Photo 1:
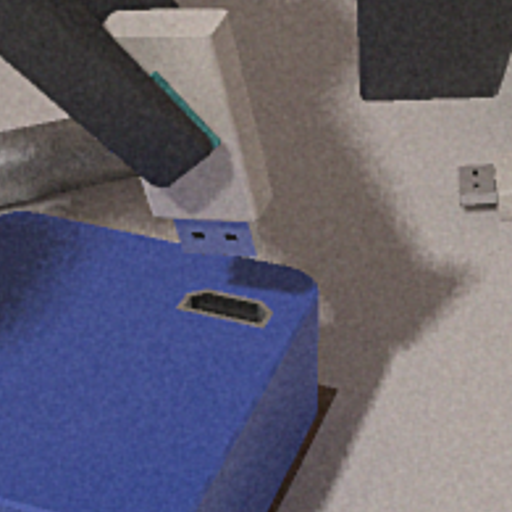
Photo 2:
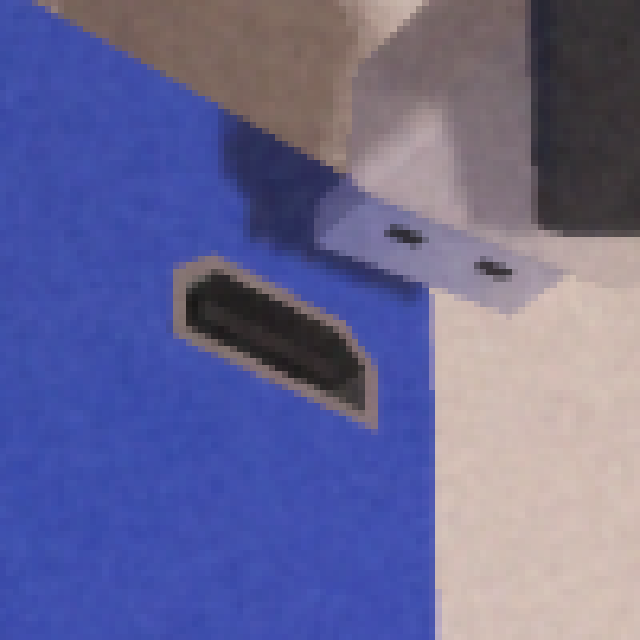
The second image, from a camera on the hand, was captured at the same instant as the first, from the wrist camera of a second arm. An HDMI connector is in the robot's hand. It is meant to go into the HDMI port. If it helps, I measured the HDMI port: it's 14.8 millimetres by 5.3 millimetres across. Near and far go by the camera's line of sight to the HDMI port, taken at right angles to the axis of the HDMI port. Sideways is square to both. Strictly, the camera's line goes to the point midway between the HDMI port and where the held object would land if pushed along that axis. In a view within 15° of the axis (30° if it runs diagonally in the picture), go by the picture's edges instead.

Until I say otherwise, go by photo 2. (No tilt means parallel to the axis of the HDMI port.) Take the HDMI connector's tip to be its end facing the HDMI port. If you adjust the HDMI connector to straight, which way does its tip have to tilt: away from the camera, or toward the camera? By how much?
Toward the camera, 11 degrees

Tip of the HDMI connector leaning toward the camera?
No

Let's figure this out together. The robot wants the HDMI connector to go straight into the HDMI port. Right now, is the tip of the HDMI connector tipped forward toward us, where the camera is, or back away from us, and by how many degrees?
Back away from us, 11 degrees.
